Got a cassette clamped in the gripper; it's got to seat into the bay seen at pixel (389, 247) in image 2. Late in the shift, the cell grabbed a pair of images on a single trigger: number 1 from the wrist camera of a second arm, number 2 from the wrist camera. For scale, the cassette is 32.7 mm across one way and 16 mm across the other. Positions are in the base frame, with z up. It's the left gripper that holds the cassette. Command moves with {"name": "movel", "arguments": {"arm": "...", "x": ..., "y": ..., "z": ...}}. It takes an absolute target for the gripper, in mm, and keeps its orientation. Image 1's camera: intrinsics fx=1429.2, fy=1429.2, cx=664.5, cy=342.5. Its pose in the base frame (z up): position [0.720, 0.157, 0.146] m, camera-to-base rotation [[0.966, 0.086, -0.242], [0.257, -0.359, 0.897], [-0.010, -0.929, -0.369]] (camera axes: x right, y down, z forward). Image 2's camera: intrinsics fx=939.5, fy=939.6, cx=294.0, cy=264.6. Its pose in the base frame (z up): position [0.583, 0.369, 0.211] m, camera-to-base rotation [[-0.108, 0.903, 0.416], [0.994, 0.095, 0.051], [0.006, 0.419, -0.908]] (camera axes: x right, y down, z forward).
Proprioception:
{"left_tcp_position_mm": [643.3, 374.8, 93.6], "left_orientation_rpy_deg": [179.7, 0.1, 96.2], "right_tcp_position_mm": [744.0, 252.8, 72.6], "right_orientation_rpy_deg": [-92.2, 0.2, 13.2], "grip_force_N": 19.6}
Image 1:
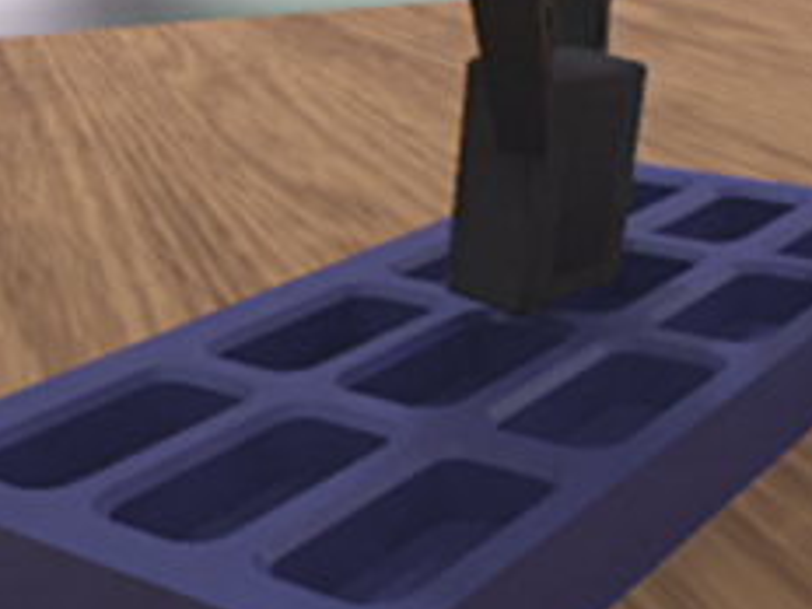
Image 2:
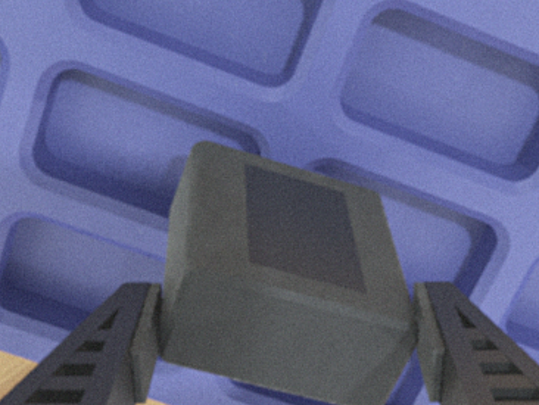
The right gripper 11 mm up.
{"name": "movel", "arguments": {"arm": "right", "x": 744.0, "y": 252.8, "z": 83.6}}
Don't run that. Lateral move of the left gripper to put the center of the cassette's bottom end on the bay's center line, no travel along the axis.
{"name": "movel", "arguments": {"arm": "left", "x": 650.6, "y": 395.2, "z": 93.6}}
